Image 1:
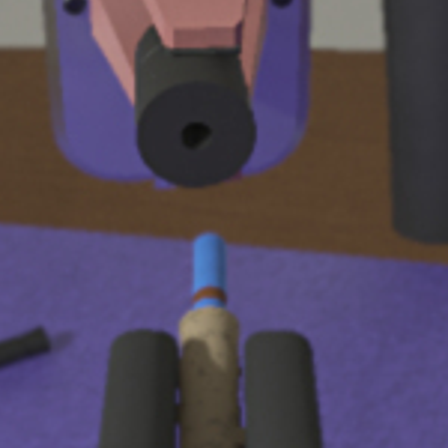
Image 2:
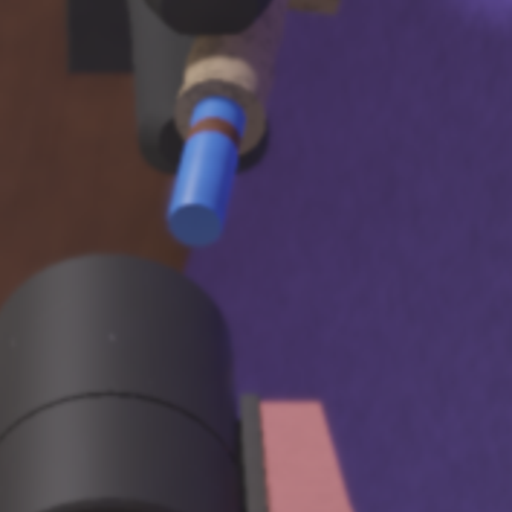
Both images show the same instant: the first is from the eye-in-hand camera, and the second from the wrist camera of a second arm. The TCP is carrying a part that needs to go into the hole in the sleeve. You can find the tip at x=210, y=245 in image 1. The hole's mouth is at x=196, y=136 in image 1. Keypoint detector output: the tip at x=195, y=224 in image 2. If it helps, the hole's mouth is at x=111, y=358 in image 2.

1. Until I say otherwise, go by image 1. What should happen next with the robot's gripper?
Swing the part's rear end 5° right and 9° to the near side, pivoting on its tip. Move the part 0.006 m to the near side. Then guide it straight in.
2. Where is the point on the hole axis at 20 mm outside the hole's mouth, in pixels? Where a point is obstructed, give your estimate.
x=207, y=219
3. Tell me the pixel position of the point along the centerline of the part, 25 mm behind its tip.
x=209, y=412
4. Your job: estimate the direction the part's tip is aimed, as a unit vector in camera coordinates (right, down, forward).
[0.02, -0.70, 0.71]
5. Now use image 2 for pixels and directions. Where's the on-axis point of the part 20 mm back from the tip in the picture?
x=231, y=67
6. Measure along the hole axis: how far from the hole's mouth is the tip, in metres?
0.017 m
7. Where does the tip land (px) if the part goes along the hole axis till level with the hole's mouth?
x=201, y=366
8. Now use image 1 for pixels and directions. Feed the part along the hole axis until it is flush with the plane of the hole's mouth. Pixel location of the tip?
x=201, y=174
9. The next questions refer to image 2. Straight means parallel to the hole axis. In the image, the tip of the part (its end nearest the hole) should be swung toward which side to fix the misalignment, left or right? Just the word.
right
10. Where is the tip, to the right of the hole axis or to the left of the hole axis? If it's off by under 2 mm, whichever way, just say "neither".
right
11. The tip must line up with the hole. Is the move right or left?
left
